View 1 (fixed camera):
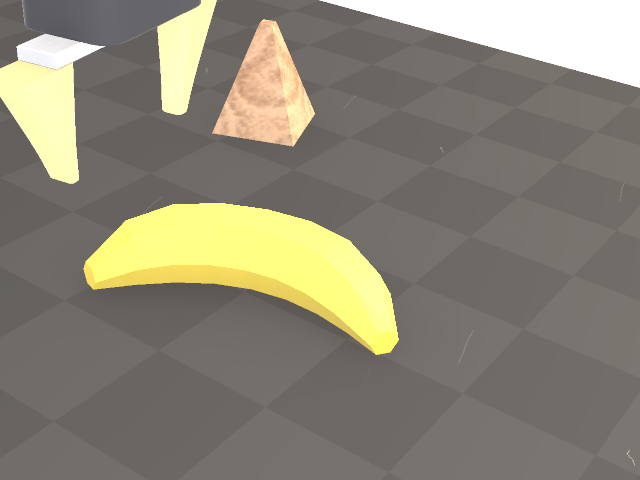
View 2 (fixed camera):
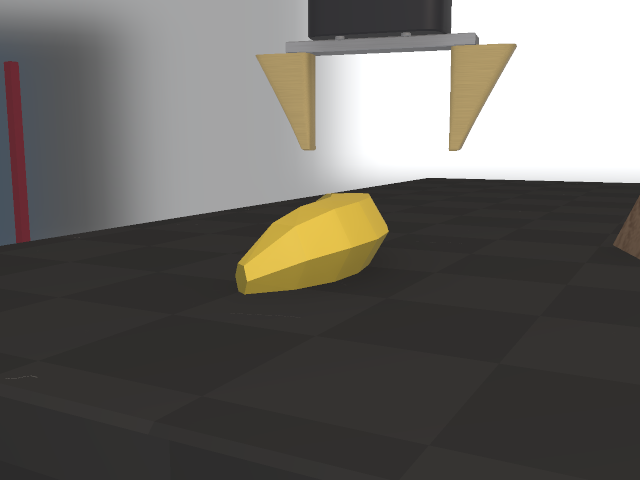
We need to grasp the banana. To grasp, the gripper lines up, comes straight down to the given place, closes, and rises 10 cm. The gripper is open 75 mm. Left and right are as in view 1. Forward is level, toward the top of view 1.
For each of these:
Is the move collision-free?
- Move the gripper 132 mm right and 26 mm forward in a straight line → Yes.
